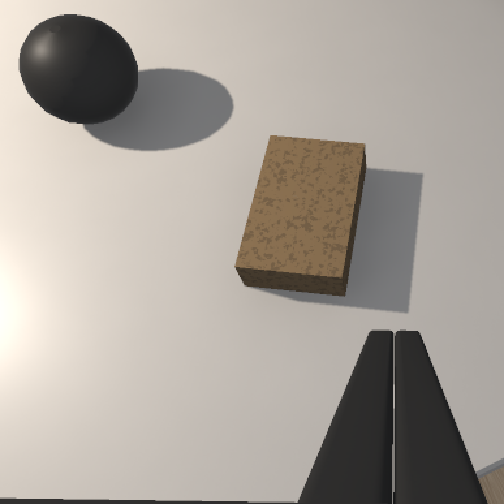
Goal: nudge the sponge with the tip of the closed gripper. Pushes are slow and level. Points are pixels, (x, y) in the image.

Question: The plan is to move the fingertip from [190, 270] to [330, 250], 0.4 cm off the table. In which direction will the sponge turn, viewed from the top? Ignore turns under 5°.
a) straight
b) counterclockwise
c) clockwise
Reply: b
